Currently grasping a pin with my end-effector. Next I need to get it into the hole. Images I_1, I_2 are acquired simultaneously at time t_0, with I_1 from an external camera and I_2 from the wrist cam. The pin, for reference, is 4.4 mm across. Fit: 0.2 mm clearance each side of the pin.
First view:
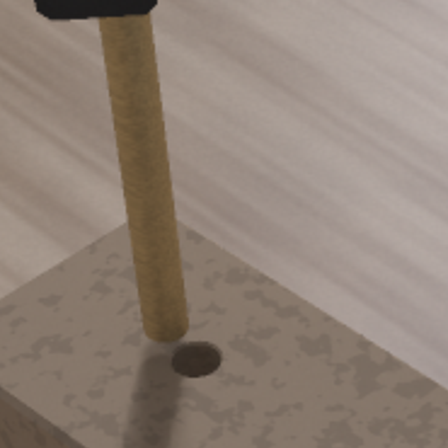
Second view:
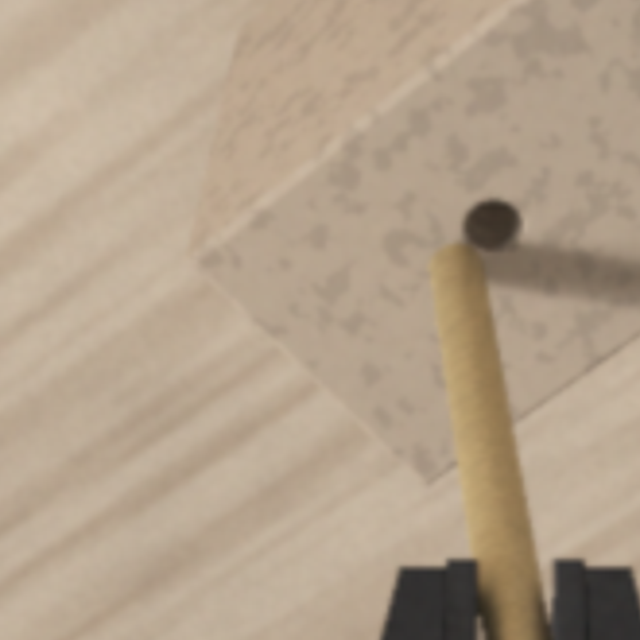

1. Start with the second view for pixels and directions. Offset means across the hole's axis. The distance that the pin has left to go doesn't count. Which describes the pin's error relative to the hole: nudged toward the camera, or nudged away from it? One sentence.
It's nudged away from the camera.
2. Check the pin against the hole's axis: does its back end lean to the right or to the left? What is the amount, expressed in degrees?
right, 6 degrees
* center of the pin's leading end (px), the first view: [166, 327]
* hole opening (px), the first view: [196, 359]
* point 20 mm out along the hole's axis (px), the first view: [177, 195]
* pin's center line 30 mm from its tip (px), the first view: [134, 93]
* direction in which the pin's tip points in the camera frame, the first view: [-0.04, 0.64, 0.77]
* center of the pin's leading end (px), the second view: [456, 265]
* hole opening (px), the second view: [494, 227]
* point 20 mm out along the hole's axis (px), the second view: [492, 357]
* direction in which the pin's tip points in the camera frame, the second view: [-0.10, -0.60, 0.79]
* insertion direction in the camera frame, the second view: [0.00, -0.60, 0.80]
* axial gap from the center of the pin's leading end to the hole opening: 1.6 mm
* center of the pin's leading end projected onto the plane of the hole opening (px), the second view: [456, 256]
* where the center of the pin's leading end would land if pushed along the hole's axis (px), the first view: [168, 340]
